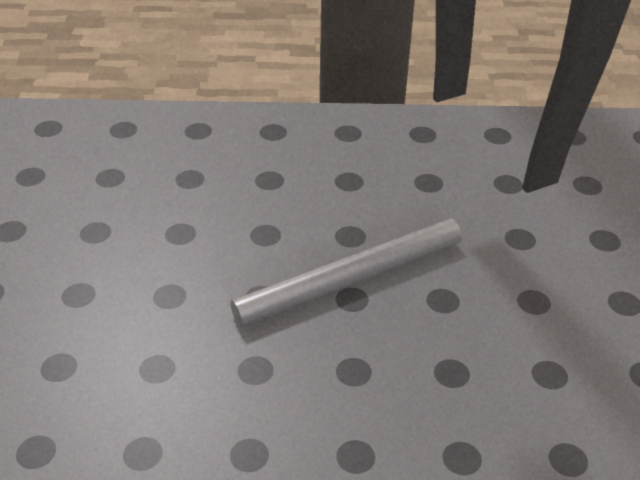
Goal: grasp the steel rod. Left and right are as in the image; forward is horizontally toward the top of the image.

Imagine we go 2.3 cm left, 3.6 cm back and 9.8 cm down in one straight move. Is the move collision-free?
No.
